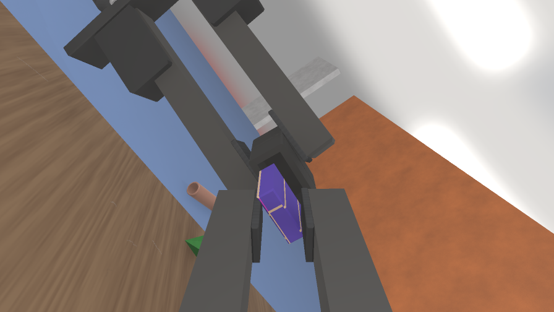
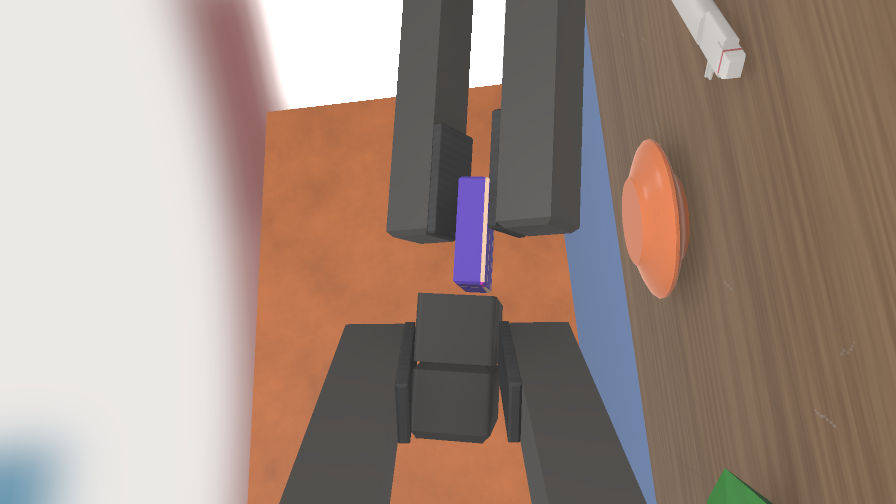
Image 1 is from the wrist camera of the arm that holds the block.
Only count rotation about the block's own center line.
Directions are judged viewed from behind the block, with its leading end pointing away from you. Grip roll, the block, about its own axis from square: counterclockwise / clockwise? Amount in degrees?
30 degrees counterclockwise

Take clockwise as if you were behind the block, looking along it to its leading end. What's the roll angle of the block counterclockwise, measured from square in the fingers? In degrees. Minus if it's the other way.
30

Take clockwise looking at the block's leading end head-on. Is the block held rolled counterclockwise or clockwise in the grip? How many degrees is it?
30 degrees clockwise
